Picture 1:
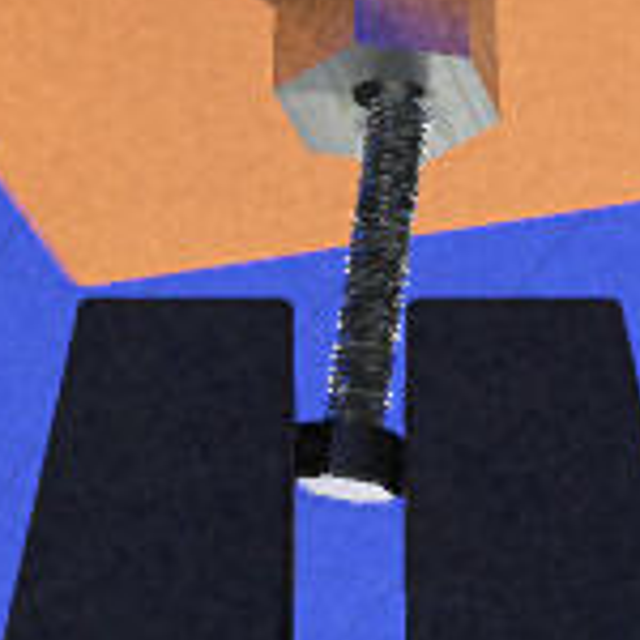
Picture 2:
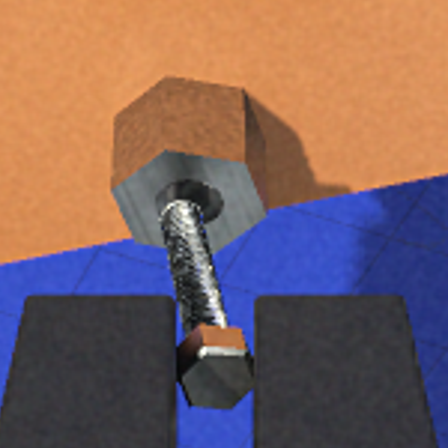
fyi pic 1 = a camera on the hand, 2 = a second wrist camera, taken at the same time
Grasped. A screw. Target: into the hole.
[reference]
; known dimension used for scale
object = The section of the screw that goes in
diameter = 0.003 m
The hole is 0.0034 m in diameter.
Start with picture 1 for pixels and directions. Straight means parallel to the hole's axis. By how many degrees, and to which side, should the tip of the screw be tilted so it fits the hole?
9° to the left
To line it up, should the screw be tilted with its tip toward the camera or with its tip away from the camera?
Tilt it 14° with its tip away from the camera.
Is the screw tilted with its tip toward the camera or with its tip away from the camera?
It's tilted 14° with its tip toward the camera.
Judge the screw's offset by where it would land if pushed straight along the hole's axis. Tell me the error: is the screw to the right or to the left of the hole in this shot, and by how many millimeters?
To the right, 0.6 millimeters
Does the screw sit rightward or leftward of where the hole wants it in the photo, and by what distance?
Rightward, 0.6 mm
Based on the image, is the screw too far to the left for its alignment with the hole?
No
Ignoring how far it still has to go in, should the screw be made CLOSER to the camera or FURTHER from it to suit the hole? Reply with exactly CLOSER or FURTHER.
FURTHER
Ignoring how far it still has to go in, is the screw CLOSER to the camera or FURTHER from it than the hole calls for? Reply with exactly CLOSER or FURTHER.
CLOSER
